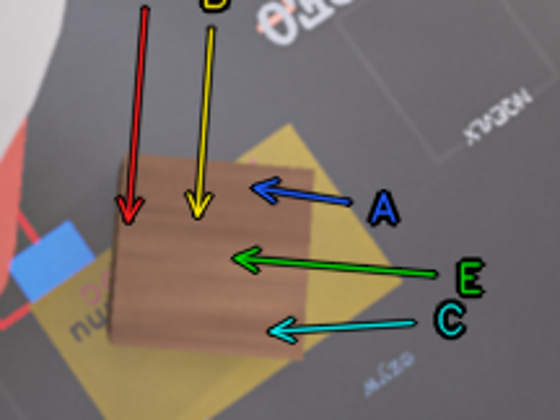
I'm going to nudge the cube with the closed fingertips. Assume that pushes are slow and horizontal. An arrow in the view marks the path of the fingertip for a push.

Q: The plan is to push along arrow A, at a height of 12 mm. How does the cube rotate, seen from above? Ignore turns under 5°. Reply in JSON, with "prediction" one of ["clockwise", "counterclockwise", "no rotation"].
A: {"prediction": "counterclockwise"}
